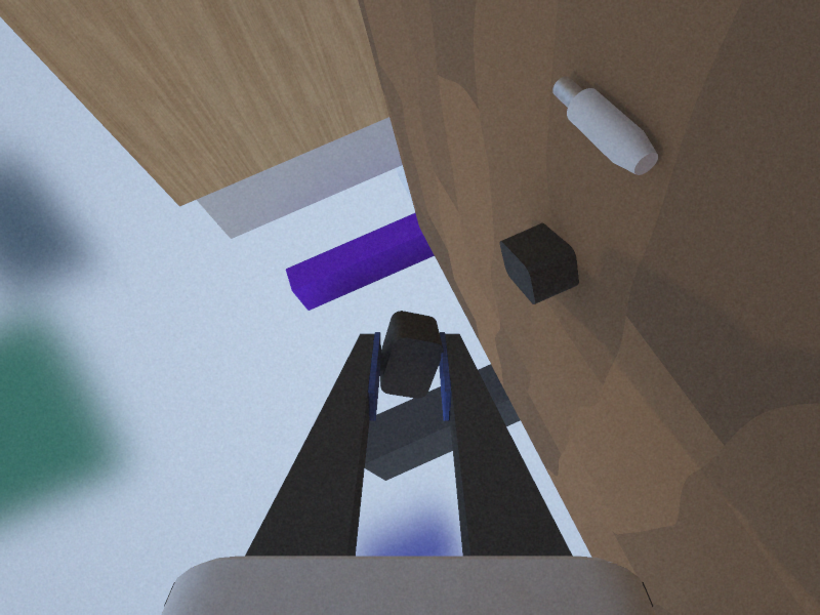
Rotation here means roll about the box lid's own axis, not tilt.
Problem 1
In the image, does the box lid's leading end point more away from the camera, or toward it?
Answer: Away
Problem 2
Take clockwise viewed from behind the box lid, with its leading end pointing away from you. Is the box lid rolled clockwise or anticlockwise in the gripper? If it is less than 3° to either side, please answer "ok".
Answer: Clockwise
